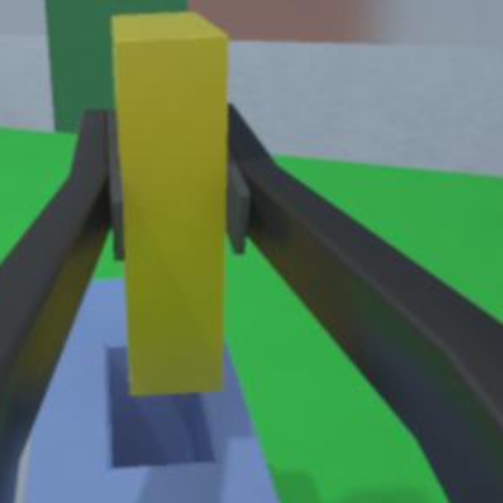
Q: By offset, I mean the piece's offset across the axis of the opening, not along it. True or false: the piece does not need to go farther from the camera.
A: True
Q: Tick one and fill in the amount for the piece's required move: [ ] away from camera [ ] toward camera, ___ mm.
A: Toward camera, 5.5 mm
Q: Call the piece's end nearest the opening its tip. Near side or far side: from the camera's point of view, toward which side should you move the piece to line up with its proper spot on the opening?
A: Near side
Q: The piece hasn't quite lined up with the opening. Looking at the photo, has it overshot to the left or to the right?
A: It has overshot to the right.
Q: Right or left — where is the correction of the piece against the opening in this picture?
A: Left
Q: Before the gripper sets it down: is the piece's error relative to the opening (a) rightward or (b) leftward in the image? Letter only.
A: a
